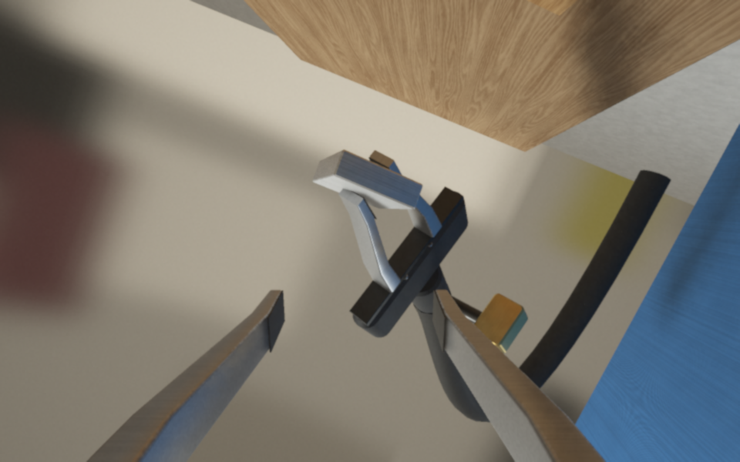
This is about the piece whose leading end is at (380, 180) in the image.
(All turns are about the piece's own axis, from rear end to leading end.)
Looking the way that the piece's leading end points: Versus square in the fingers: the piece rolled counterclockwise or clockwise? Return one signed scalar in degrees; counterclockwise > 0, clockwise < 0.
-19

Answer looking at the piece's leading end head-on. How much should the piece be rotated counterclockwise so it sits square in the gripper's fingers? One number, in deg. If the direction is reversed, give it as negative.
-19
